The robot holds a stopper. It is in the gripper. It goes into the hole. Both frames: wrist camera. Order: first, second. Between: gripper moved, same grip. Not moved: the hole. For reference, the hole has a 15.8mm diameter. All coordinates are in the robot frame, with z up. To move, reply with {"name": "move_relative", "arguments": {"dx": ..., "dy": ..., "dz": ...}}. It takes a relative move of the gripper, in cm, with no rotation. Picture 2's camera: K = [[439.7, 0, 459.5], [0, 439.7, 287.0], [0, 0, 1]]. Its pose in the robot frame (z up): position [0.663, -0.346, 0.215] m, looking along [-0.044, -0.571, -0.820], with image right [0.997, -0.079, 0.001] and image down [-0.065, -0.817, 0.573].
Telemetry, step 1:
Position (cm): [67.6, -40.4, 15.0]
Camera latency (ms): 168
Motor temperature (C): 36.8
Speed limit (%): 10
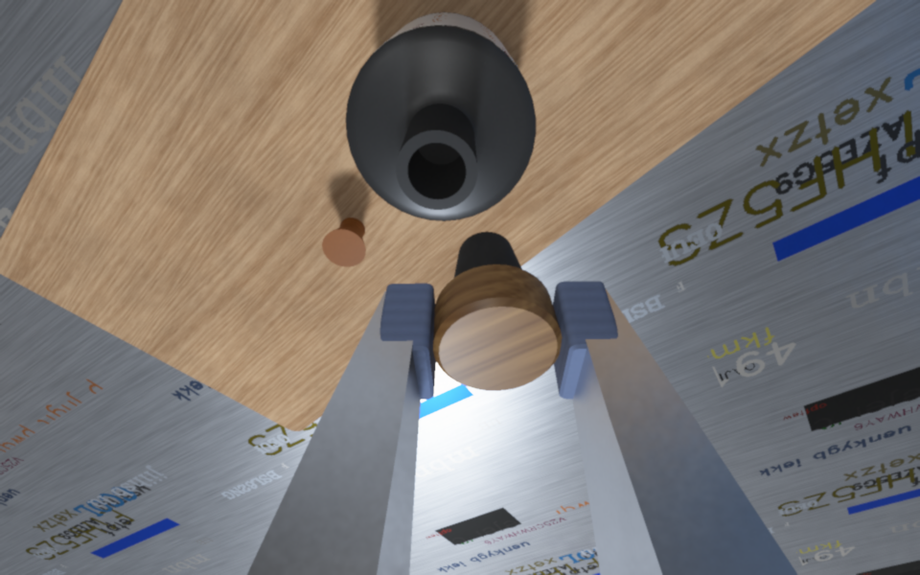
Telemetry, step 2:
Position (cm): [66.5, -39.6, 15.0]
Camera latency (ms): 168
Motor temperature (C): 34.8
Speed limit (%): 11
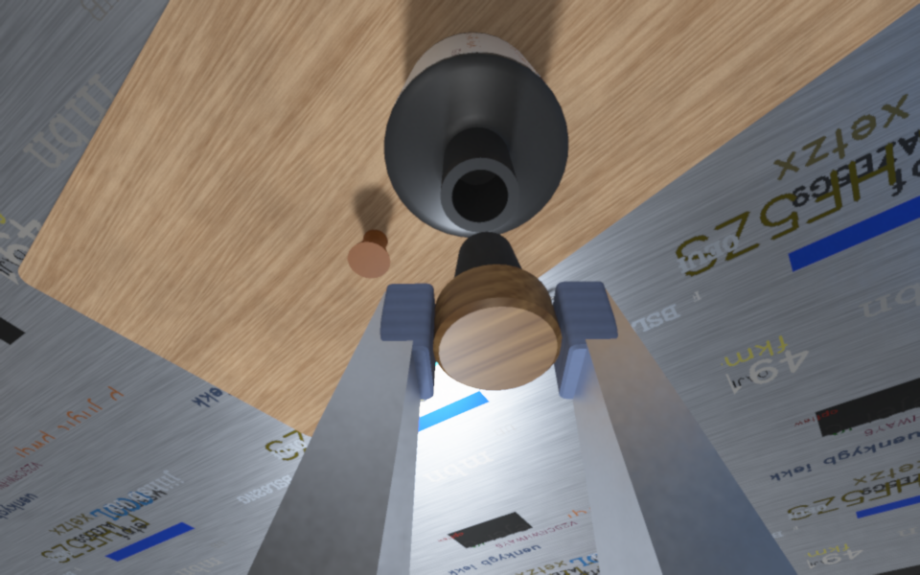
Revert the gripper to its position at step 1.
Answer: {"name": "move_relative", "arguments": {"dx": 1.1, "dy": -0.8, "dz": 0.0}}
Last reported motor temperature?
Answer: 34.8 C
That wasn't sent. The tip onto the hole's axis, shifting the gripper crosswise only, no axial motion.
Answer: {"name": "move_relative", "arguments": {"dx": 0.0, "dy": 0.0, "dz": 0.0}}
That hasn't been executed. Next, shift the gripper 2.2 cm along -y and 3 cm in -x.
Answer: {"name": "move_relative", "arguments": {"dx": -3.0, "dy": -2.2, "dz": 0.0}}
